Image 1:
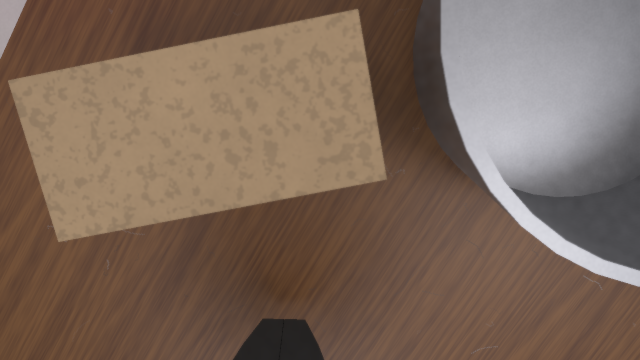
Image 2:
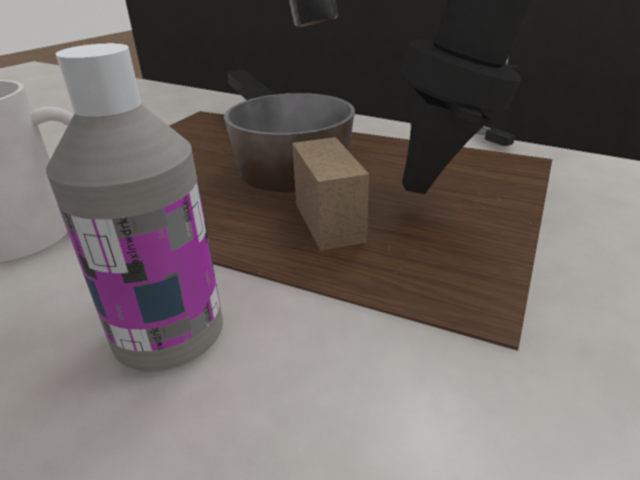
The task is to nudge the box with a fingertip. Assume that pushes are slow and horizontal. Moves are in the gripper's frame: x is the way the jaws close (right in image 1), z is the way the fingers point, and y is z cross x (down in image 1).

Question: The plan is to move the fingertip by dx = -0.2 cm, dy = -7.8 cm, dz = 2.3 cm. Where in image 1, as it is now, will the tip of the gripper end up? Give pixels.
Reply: (281, 86)

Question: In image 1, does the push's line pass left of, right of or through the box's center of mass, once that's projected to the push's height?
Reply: Right of it

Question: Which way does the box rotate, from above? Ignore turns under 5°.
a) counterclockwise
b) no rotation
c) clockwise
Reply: a

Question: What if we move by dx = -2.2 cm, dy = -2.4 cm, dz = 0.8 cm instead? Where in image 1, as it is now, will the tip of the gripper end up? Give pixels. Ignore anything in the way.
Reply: (219, 260)
